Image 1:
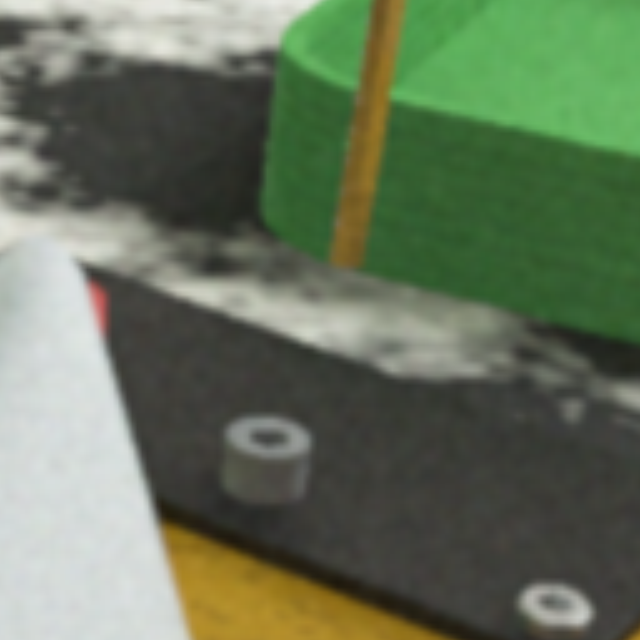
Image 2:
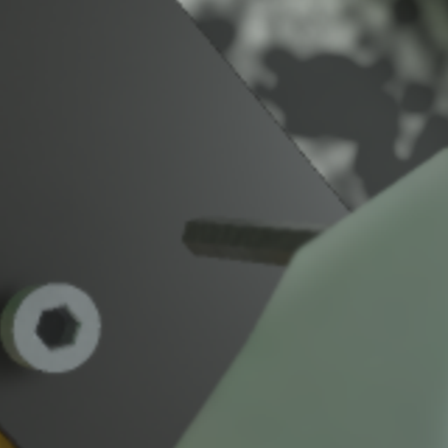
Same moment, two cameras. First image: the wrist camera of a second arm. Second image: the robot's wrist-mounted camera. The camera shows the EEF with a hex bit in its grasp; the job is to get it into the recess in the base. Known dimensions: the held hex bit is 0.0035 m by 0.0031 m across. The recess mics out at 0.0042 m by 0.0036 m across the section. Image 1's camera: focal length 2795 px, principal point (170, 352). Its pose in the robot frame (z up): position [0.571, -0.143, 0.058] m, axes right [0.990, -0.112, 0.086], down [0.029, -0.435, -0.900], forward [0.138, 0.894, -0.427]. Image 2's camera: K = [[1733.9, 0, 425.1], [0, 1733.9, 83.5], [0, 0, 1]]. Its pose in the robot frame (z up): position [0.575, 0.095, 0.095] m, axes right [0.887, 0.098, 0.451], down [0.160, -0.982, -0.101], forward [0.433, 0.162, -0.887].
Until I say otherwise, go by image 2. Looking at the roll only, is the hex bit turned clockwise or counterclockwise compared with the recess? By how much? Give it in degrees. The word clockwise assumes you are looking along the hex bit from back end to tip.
2° counterclockwise

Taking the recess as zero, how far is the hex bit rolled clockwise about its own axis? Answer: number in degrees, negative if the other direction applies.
-2

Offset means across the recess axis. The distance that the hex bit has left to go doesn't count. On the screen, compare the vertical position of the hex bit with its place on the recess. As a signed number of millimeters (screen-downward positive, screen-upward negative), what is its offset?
-8 mm

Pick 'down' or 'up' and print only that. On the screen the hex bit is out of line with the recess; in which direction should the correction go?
down

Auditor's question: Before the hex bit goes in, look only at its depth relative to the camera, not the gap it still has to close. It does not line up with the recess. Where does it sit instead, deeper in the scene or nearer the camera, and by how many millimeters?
Deeper in the scene, 8 mm

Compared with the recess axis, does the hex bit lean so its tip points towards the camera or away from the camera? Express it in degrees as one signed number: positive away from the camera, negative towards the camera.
-1

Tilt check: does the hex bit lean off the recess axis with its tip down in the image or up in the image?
Up
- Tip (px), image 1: (345, 262)
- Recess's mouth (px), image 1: (268, 436)
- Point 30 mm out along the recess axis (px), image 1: (301, 148)
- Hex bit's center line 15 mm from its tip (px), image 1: (368, 122)
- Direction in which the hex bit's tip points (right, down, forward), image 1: [-0.12, 0.87, 0.47]
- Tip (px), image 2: (198, 235)
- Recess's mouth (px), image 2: (57, 327)
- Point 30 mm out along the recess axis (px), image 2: (159, 337)
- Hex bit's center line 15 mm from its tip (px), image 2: (265, 241)
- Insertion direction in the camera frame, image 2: [-0.45, 0.10, 0.89]
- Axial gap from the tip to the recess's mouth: 15 mm
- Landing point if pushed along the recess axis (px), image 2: (147, 239)
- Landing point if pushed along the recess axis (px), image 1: (329, 396)

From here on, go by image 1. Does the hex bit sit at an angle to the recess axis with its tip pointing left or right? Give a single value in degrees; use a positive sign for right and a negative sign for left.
-2

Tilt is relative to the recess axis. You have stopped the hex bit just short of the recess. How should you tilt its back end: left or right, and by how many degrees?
Left, 2°
